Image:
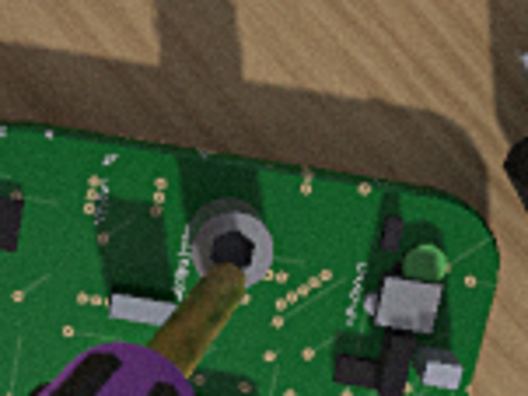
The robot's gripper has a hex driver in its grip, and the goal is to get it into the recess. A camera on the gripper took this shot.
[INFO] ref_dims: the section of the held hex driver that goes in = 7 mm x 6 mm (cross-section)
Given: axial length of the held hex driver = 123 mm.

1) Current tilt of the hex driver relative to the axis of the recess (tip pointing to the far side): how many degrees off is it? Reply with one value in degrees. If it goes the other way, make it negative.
8
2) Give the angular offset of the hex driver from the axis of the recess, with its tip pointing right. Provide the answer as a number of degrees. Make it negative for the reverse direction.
14
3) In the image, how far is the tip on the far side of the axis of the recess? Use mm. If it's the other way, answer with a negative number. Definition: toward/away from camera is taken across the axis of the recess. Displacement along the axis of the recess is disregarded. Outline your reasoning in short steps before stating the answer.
Tip at (227, 281), recess at (232, 251)
Gap along the axis ≈ 0.9 mm
Pushed straight in, it lands at (226, 279)
Its miss has a component of 24.7 px to the far side
Scale that way ≈ 6.04 px/mm
Offset = 24.7 / 6.04 = 4.1 mm
Answer: 4.1
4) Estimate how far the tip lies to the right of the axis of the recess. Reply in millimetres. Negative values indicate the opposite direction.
-2.3
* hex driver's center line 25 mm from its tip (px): (194, 324)
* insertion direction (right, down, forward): [0.07, -0.23, 0.97]
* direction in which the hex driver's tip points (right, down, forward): [0.35, -0.18, 0.92]
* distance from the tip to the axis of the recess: 4.7 mm
